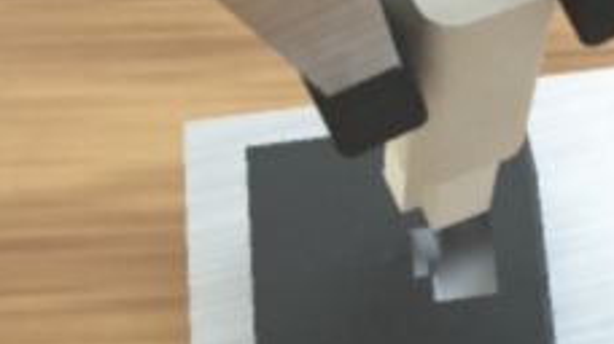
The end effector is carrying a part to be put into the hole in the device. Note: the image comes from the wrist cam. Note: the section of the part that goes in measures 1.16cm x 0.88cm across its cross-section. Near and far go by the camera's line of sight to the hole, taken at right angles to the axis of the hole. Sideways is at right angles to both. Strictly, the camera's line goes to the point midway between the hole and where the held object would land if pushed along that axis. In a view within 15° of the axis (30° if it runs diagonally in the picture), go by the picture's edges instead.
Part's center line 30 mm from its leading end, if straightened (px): (400, 85)
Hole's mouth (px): (462, 246)
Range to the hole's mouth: 22.4 cm
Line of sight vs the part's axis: 24°
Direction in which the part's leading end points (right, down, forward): [-0.18, 0.48, 0.86]

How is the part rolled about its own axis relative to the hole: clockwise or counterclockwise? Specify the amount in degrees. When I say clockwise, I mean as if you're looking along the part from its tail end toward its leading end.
Counterclockwise, 19°

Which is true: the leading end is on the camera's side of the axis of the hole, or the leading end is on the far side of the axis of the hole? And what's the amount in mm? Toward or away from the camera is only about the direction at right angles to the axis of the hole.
Far side, 2.9 mm
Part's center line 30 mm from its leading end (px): (456, 49)
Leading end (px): (439, 176)

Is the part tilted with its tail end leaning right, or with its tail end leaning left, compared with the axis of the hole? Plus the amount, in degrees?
Right, 12°

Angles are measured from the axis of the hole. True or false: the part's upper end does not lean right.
false
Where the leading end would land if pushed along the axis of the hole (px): (459, 222)
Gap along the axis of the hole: 19.2 mm

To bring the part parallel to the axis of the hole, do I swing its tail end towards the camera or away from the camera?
Towards

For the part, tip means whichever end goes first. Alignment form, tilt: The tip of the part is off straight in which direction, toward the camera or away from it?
The tip is off straight by 3° toward the camera.
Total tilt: 12°
